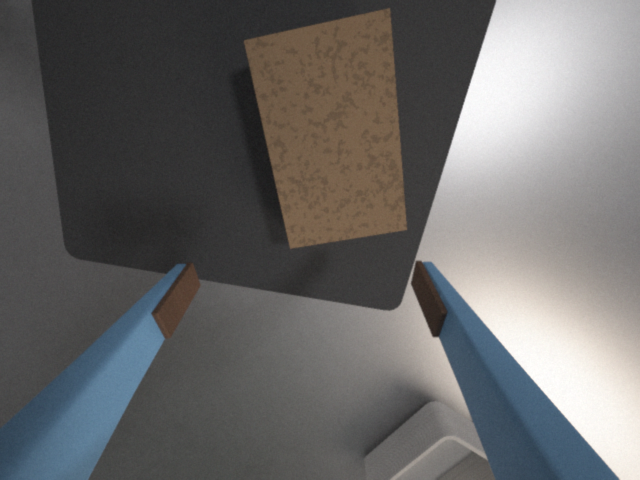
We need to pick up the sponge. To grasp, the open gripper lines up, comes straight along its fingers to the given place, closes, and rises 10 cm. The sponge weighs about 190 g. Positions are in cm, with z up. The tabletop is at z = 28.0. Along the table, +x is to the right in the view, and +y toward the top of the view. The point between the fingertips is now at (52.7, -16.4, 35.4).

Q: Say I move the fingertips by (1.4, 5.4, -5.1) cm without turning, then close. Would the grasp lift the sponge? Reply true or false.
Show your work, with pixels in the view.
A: Open fingertips: (249, 150) and (419, 146)
Their height above the table: 2.4 cm
Way in: clear.
The fingers overlap it by 0.9 cm from their tips.
Width at the pads: 7.3 cm
Once gripped, the pads press on it about 10° from head-on.
Weight: about 190 g
Center of mass: (332, 145)
The pads can hold that.
Answer: true

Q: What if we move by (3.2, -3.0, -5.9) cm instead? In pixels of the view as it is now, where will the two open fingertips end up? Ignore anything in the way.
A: (288, 277) and (427, 276)

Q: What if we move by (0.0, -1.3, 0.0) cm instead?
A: (201, 299) and (409, 298)
